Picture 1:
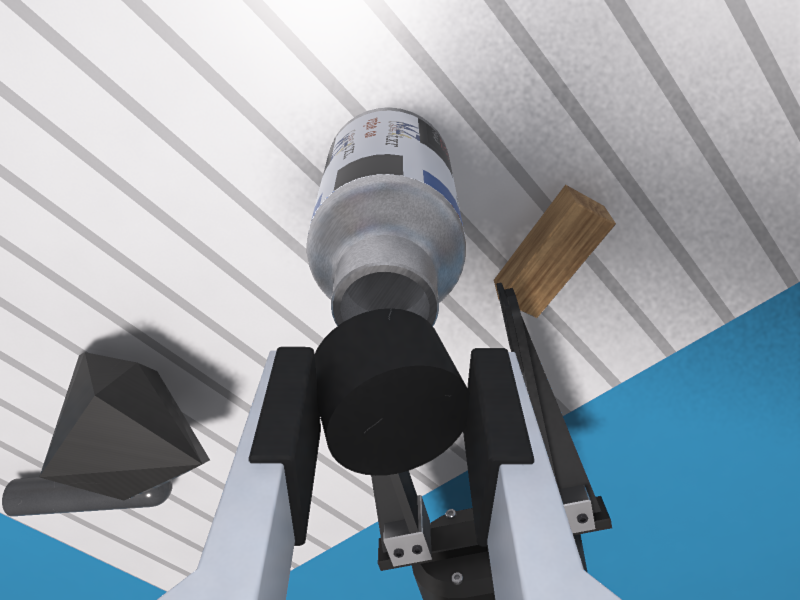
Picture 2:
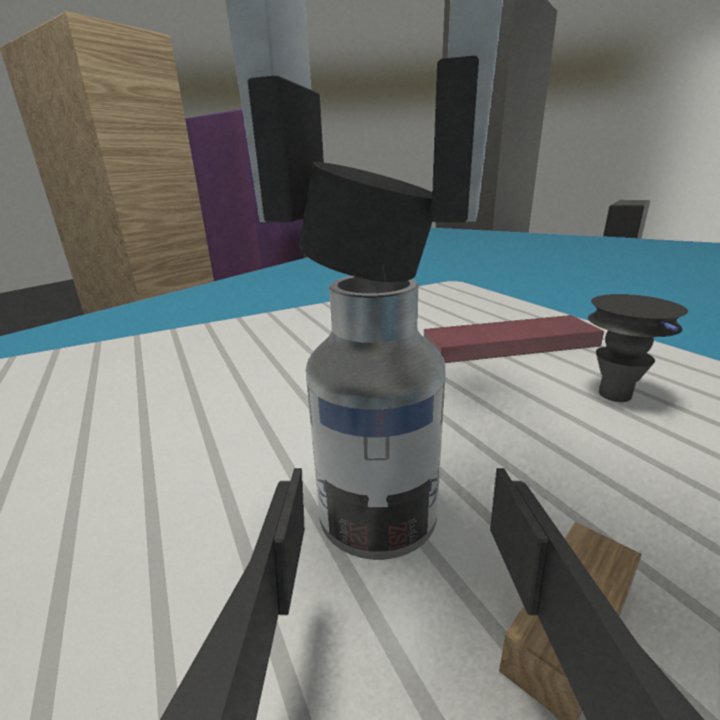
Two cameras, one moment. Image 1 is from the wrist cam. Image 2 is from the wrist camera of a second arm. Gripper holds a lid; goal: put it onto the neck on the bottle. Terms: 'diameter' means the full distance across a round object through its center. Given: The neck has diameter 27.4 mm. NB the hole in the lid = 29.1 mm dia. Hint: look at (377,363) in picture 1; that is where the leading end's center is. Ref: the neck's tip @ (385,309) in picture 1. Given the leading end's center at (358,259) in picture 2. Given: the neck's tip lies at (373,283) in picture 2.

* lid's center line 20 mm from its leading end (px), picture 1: (399,420)
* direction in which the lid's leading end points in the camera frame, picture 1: [-0.28, -0.56, 0.78]
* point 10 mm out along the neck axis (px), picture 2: (373,250)
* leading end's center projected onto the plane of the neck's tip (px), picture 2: (359,291)
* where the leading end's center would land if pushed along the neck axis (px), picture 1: (378,339)
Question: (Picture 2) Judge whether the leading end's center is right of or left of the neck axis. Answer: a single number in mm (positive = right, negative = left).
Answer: -4
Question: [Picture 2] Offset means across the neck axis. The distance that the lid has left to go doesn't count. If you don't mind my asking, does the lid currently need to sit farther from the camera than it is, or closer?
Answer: farther
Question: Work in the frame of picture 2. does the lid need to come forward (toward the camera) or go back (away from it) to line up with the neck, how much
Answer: back, 9 mm
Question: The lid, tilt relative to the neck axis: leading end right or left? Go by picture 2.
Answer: left
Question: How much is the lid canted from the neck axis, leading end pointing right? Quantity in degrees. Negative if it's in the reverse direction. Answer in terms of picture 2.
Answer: -15.4
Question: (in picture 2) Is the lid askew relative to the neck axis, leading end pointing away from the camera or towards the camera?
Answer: away
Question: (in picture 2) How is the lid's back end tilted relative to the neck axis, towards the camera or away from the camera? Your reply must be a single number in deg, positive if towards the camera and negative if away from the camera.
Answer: 4.7
